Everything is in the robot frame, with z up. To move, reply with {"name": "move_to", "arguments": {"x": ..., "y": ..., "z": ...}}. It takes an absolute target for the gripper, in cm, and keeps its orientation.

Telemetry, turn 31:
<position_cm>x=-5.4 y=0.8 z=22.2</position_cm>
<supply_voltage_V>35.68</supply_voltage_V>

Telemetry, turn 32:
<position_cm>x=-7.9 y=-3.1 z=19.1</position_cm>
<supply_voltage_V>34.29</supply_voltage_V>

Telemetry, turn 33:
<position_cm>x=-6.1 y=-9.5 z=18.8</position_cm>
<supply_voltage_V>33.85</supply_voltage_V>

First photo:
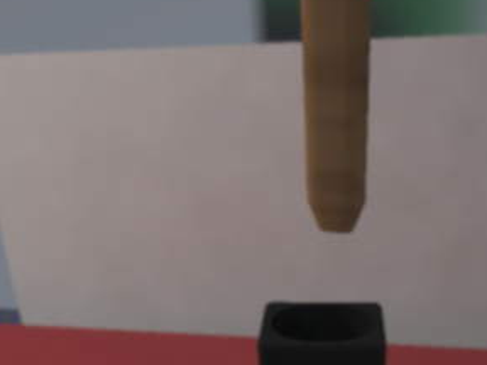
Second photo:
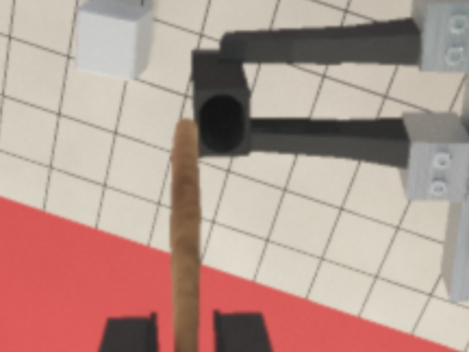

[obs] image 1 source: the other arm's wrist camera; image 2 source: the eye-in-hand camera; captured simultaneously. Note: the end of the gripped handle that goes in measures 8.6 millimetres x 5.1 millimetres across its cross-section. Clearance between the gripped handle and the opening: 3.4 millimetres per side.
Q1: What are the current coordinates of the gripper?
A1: x=-6.1 y=-9.5 z=18.8
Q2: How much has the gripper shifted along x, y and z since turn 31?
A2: x=-0.7 y=-10.3 z=-3.4
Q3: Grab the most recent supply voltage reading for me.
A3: 33.85 V
